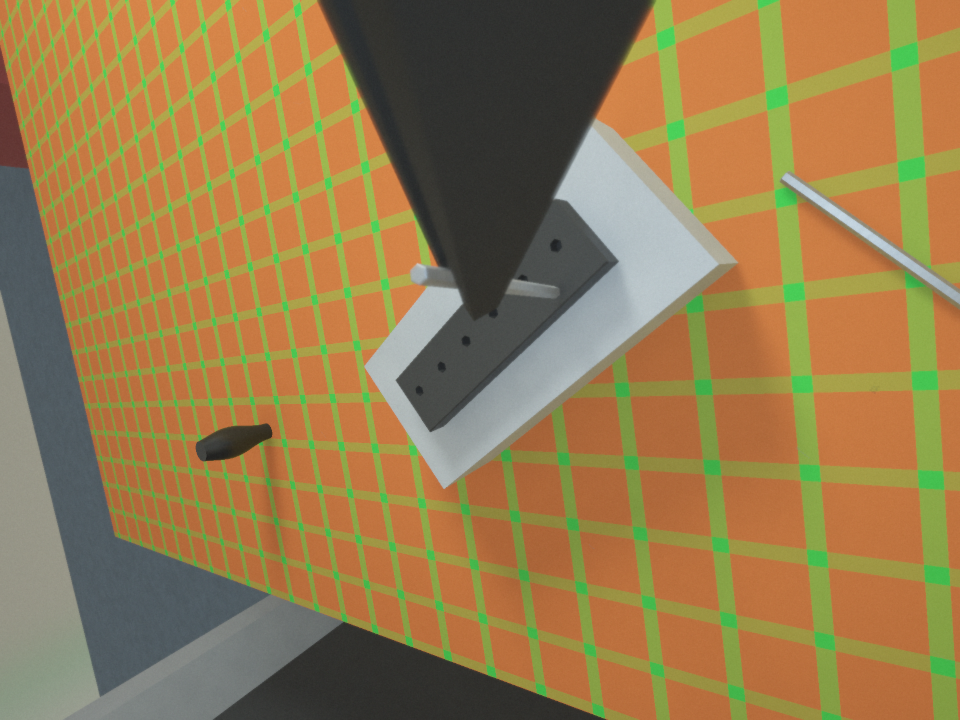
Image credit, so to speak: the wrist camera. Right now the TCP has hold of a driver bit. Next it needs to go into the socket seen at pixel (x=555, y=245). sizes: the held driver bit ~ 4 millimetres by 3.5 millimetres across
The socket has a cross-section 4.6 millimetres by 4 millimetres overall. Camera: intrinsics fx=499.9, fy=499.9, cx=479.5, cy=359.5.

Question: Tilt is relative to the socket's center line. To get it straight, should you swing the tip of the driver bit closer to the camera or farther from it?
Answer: closer
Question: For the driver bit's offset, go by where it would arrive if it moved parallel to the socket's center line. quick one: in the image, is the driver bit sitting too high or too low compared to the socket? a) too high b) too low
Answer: b
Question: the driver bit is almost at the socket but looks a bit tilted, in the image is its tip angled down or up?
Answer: its tip is angled down.
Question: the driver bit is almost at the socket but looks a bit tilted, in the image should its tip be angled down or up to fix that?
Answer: its tip should be angled up.
